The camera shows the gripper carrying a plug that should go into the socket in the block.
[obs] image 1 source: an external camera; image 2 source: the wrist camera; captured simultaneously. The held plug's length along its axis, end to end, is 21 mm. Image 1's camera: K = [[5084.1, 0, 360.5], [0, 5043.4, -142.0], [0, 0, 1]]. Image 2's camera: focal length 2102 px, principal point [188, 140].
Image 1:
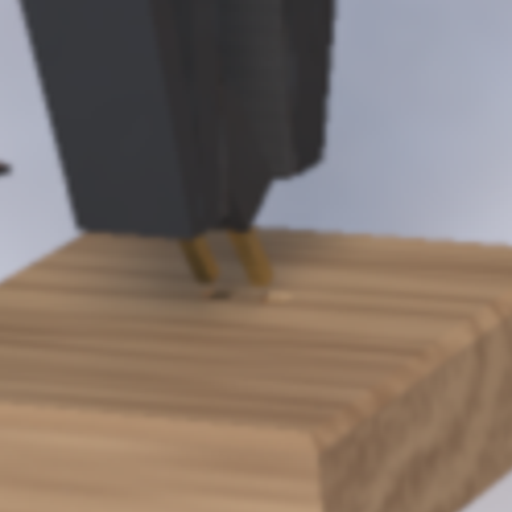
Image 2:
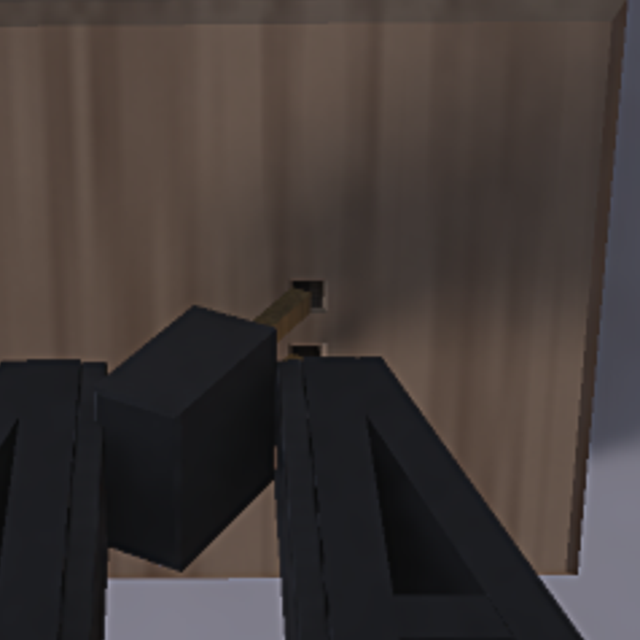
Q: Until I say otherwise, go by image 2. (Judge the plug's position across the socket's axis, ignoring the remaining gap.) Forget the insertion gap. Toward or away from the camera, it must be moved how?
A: Away from the camera

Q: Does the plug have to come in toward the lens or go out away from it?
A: out

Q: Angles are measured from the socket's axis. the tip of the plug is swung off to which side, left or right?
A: right

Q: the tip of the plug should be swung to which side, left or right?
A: left

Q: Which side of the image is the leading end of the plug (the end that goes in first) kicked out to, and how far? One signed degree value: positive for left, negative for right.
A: -30°

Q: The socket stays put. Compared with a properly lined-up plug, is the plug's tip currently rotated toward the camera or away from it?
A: The tip is rotated 6° away from the camera.

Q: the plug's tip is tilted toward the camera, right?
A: no

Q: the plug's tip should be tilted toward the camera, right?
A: yes
